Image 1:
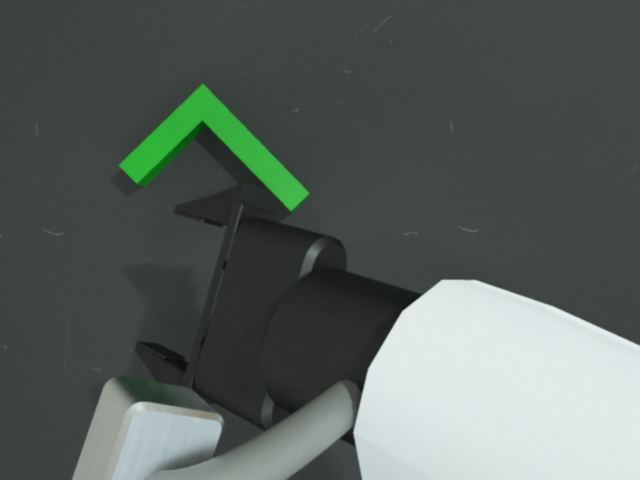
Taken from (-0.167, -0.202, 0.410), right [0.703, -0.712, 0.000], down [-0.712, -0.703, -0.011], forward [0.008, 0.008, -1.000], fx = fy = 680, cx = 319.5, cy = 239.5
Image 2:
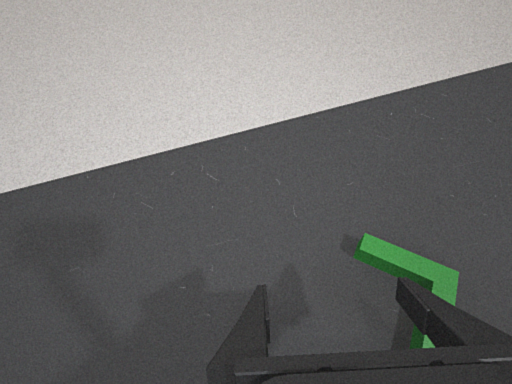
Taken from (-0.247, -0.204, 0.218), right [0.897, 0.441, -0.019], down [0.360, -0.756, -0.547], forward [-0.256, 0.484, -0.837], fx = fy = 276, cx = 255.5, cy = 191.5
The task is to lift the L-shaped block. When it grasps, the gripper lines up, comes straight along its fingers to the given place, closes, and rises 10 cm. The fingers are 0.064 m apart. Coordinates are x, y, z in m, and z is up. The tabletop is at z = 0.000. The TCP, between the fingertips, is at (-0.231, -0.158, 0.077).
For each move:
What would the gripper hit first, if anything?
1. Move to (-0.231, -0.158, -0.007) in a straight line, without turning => The table
